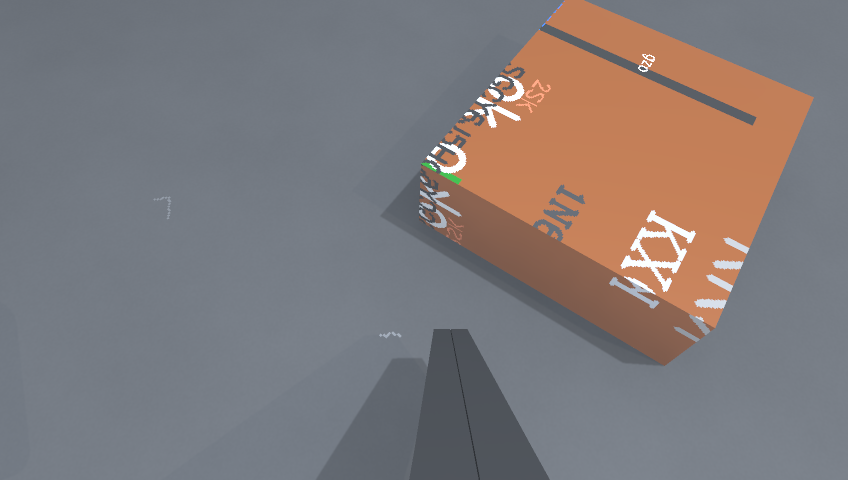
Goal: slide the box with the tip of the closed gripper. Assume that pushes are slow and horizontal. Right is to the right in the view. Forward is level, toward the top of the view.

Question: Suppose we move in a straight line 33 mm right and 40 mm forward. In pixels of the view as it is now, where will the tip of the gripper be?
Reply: (567, 211)

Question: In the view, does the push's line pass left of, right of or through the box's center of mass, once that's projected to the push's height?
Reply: Through it

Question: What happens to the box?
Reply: It slides along with almost no turn.

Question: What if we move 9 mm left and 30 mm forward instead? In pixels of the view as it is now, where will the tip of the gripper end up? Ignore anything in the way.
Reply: (410, 241)
